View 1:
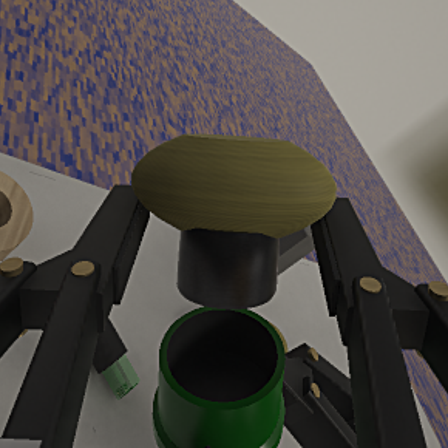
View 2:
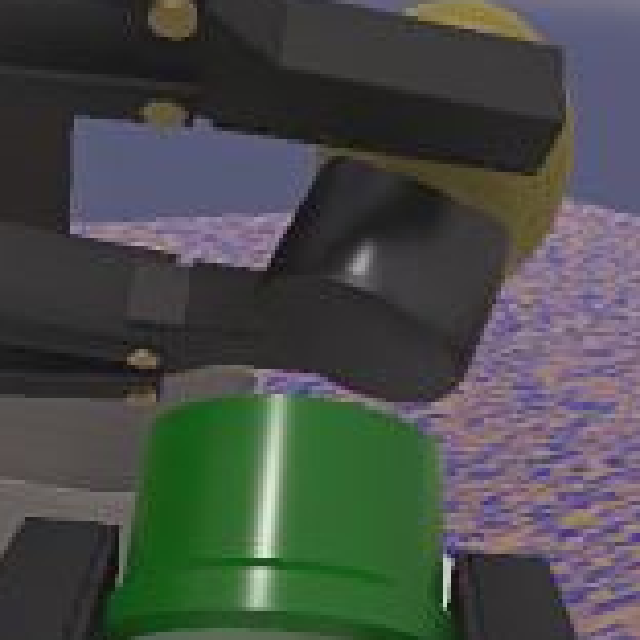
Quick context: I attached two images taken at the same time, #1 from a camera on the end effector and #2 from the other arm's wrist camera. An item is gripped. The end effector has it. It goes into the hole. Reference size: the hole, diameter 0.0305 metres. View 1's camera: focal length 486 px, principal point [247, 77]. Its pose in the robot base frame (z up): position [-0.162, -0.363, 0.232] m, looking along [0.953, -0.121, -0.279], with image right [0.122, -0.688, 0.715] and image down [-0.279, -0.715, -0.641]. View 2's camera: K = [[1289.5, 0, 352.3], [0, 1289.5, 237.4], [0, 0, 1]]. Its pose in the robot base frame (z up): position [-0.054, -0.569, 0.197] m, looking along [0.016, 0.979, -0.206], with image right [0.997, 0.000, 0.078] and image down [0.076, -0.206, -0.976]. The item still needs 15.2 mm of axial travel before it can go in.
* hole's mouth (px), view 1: [222, 350]
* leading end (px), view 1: [226, 289]
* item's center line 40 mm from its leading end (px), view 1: [236, 145]
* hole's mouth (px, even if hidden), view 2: [295, 455]
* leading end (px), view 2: [354, 343]
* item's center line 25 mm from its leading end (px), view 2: [428, 190]
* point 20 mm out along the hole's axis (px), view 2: [308, 301]
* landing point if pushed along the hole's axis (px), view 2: [347, 461]
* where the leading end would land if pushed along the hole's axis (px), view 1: [223, 333]

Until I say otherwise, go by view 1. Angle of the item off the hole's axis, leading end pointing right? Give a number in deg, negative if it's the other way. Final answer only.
-0.2

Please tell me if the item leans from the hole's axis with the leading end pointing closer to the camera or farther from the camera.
closer

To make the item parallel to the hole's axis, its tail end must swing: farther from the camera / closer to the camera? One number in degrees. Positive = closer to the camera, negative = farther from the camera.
19.9

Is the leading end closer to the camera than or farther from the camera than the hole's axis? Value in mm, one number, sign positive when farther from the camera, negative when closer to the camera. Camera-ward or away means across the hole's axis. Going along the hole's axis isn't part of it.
6.1

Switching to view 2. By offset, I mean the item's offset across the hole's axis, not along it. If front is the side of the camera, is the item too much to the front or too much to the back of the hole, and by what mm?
Too much to the back, 0.8 mm.

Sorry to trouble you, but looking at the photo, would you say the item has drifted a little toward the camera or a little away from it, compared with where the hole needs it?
away
